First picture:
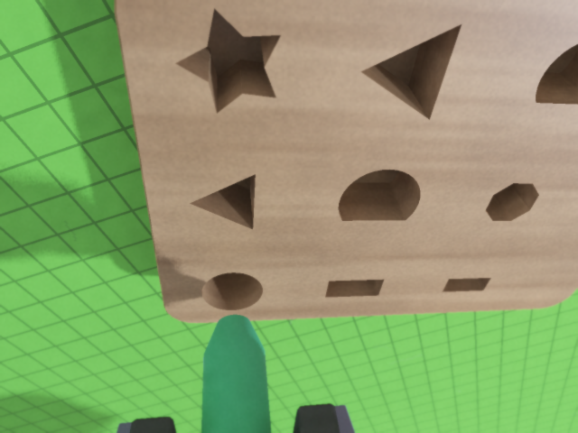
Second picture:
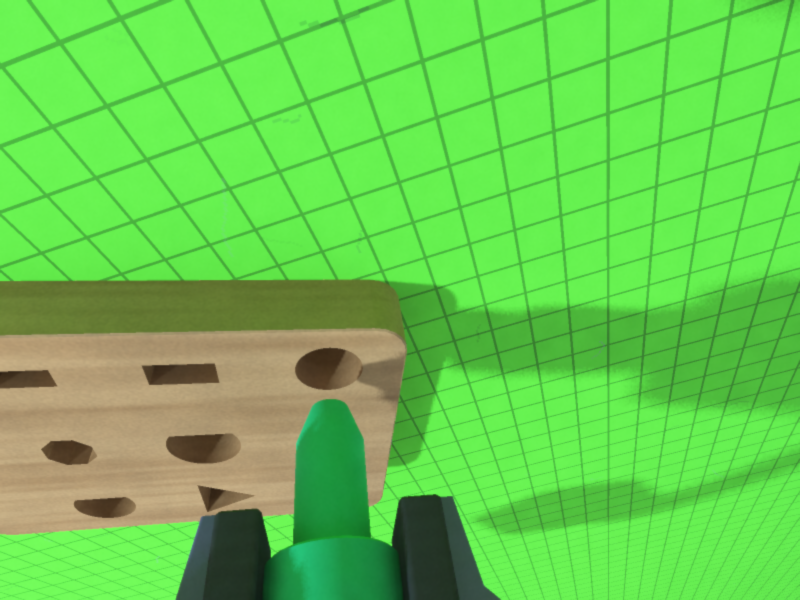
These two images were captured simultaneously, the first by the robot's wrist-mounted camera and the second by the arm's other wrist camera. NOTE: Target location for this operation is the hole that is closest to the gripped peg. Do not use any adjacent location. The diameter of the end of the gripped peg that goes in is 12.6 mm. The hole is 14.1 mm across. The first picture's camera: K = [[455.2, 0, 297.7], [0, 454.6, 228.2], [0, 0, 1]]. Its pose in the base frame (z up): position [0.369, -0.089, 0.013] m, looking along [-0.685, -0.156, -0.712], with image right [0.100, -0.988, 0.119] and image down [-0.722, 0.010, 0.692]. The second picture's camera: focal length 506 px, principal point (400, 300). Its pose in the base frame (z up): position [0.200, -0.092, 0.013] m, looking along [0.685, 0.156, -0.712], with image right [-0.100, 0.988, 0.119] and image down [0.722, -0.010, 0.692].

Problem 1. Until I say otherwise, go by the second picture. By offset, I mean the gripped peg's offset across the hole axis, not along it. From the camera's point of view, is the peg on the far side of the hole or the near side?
The far side
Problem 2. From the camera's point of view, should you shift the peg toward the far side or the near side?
The near side
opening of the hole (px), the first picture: (232, 292)
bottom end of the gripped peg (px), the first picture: (233, 324)
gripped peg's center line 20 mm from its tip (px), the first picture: (236, 414)
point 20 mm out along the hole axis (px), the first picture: (234, 370)
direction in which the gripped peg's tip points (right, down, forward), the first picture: [-0.12, -0.69, 0.71]
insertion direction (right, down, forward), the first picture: [-0.12, -0.69, 0.71]
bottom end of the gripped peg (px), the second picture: (329, 409)
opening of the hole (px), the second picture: (329, 369)
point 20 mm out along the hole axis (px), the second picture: (331, 456)
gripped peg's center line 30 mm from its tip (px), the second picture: (333, 573)
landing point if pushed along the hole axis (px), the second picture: (328, 371)
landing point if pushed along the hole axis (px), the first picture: (233, 290)
